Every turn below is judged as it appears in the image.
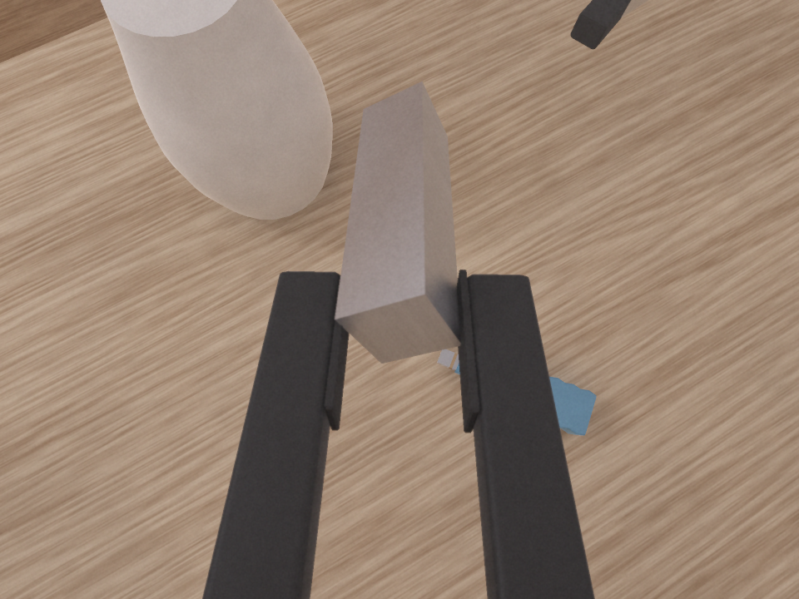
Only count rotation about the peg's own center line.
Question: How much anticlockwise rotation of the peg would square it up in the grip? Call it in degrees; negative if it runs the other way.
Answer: -27
